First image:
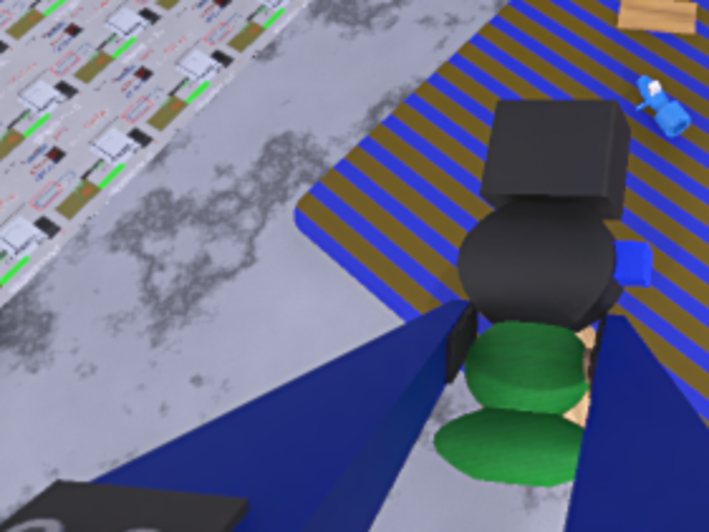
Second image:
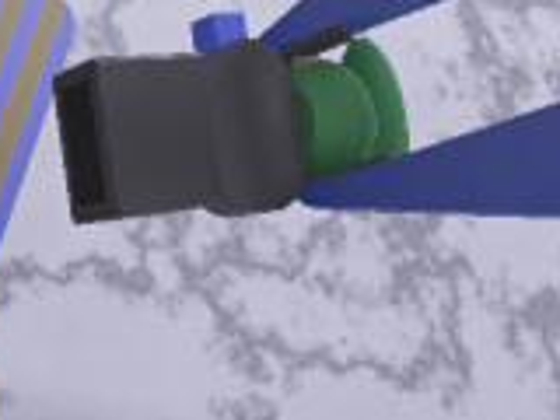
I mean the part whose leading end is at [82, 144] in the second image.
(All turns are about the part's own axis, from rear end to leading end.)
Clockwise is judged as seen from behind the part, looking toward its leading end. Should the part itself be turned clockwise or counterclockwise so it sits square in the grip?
Clockwise
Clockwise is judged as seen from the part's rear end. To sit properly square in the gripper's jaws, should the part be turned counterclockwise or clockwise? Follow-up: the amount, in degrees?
12.0° clockwise
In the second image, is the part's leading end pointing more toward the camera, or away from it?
Toward
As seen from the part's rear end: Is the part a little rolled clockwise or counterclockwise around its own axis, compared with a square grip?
Counterclockwise
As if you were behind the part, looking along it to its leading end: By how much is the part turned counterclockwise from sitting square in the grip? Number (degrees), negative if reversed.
12.0
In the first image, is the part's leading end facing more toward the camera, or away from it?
Away
